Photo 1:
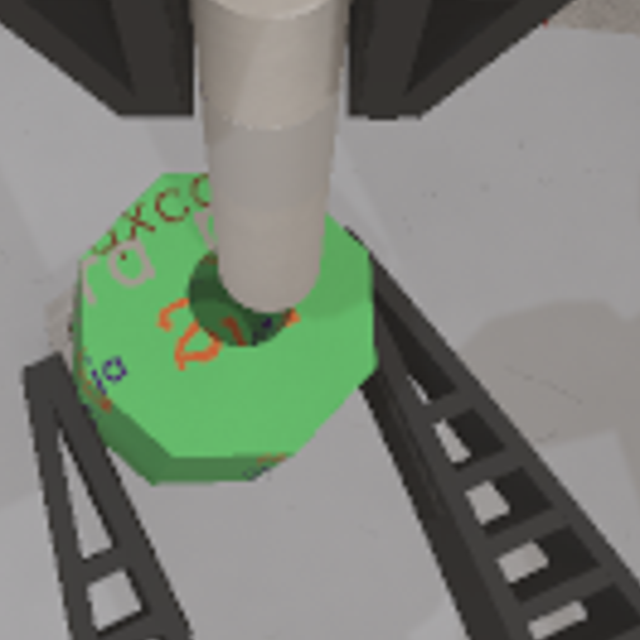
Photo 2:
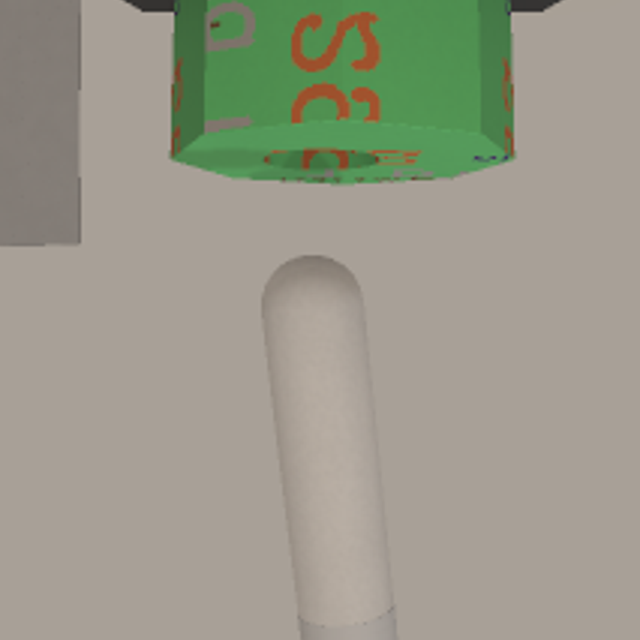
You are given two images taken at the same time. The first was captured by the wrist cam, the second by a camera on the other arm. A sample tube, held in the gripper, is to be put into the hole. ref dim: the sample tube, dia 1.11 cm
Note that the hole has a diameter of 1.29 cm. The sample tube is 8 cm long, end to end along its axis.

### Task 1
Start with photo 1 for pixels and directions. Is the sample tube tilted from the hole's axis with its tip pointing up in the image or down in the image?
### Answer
down
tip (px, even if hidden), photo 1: (269, 275)
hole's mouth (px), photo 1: (241, 294)
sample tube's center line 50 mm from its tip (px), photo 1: (269, 111)
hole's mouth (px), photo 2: (321, 160)
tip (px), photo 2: (306, 255)
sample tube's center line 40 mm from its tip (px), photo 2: (345, 606)
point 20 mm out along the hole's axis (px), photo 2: (321, 343)
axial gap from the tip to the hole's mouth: 10.6 mm
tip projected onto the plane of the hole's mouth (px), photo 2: (307, 159)
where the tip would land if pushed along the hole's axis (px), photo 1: (255, 294)

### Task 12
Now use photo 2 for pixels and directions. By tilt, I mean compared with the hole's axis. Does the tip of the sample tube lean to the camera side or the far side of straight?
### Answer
It leans to the camera side, by 7°.

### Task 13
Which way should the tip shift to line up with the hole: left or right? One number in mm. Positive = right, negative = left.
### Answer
+1.5

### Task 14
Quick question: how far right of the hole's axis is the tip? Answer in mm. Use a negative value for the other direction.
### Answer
-1.5
